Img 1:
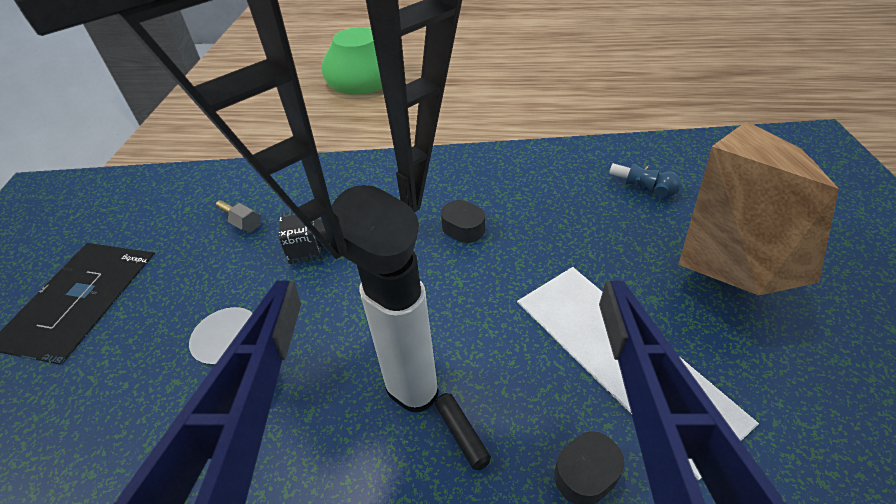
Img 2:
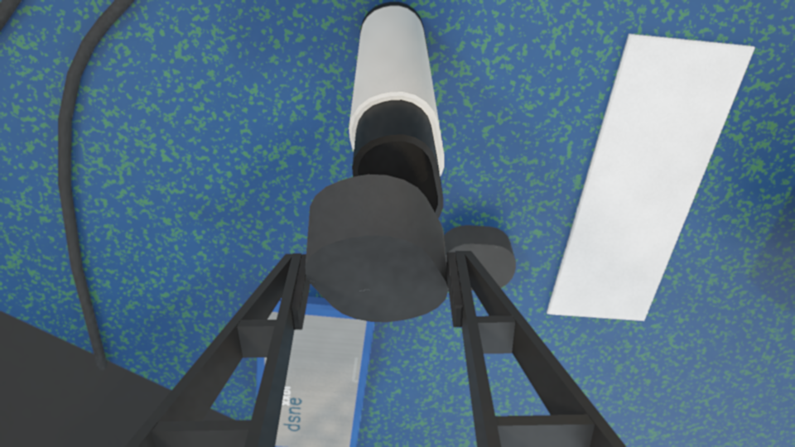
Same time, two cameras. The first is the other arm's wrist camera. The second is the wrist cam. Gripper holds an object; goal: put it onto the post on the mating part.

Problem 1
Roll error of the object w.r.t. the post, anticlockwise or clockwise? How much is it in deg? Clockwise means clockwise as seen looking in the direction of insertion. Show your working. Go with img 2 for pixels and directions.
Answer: Across its leading end, its midline runs from (325, 237) to (433, 209)
Matched to the post, that would run from (321, 231) to (436, 215)
So it's rolled about 11° anticlockwise
So: 11° anticlockwise
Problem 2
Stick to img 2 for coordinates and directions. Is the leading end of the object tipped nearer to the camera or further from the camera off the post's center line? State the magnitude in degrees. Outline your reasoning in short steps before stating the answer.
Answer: Leading end at (378, 223)
10 mm back along its center line: (378, 268)
If it were straight, that would be at (377, 255)
The difference has a component of 15.7 px further from the camera
At about 4.61 px/mm, that's 15.7 / 4.61 = 3.4 mm
Its tail end leans asin(3.4 / 10) = 20° that way, so its leading end points nearer to the camera
So: 20° nearer
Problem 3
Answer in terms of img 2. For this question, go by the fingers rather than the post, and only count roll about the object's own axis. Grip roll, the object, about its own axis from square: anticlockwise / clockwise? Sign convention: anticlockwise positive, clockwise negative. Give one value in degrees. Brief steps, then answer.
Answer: Across its leading end, its midline runs from (325, 237) to (433, 209)
Square in the fingers, that would run from (319, 225) to (436, 222)
So it's rolled about 21° anticlockwise
So: 21
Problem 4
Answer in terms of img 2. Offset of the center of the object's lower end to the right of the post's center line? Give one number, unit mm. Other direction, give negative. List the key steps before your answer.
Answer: Leading end at (378, 223), post at (398, 187)
Gap along the axis ≈ 12.2 mm
Pushed straight on, it lands at (379, 191)
Its miss has a component of 19.5 px to the left
Scale that way ≈ 4.95 px/mm
Offset = 19.5 / 4.95 = 3.9 mm
So: -3.9
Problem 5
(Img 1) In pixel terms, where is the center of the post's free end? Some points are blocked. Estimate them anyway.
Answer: (385, 257)
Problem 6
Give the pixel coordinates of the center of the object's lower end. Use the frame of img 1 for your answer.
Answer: (372, 239)
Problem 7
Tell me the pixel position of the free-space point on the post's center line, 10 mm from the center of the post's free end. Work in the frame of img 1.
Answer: (381, 237)
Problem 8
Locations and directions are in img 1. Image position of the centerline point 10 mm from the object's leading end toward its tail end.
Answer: (374, 224)
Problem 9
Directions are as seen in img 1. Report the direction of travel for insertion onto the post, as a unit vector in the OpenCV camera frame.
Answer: [0.05, 0.69, 0.72]
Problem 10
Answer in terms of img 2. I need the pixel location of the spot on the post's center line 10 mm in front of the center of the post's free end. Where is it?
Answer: (399, 213)
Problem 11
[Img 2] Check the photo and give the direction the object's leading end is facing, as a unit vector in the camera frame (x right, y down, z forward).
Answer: [-0.02, -0.80, 0.61]
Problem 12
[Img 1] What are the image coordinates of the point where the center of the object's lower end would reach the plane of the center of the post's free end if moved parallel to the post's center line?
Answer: (377, 263)
